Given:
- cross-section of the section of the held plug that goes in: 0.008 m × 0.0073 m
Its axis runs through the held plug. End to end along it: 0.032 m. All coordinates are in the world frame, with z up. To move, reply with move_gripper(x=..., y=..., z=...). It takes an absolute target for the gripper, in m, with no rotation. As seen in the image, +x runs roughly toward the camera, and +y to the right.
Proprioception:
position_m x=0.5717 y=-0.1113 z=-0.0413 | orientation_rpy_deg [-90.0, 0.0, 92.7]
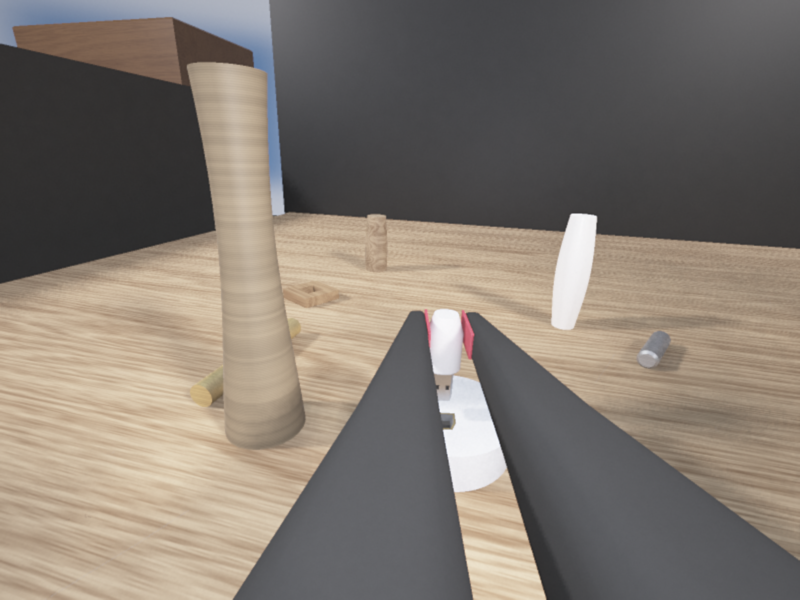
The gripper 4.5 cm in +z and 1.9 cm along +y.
move_gripper(x=0.5717, y=-0.0923, z=0.0037)

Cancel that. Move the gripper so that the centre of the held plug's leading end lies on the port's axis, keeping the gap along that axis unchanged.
move_gripper(x=0.5749, y=-0.1104, z=-0.0413)
